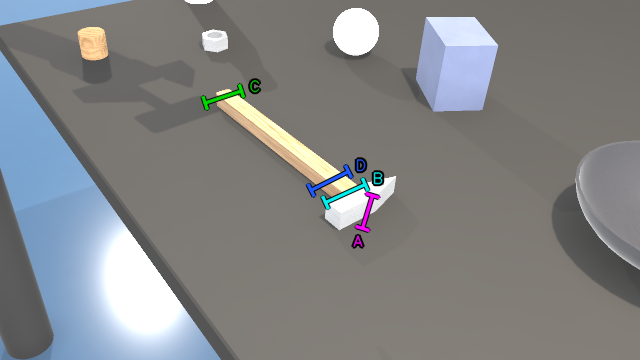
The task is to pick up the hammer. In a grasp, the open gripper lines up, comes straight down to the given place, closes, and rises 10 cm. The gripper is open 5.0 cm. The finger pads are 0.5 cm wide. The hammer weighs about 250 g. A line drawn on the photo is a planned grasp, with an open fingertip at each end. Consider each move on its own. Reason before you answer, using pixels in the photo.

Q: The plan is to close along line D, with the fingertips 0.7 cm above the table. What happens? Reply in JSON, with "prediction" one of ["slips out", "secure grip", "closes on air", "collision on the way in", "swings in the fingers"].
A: Open fingertips: (311, 190) and (348, 171)
Way in: clear.
The fingers overlap it by 0.9 cm from their tips.
Width at the pads: 1.8 cm
Once gripped, the pads press on it head-on.
Weight: about 250 g
Center of mass: (344, 191), 2.4 cm horizontally from the middle of where it's gripped
The pads can hold that.
Answer: {"prediction": "secure grip"}

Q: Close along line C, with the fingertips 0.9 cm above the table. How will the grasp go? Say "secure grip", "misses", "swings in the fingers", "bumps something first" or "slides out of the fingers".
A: Open fingertips: (205, 102) and (241, 90)
Way in: clear.
The fingers overlap it by 0.6 cm from their tips.
Width at the pads: 1.8 cm
Once gripped, the pads press on it head-on.
Weight: about 250 g
Center of mass: (344, 191), 21.9 cm horizontally from the middle of where it's gripped
That's more twist than the pads can resist.
Answer: swings in the fingers
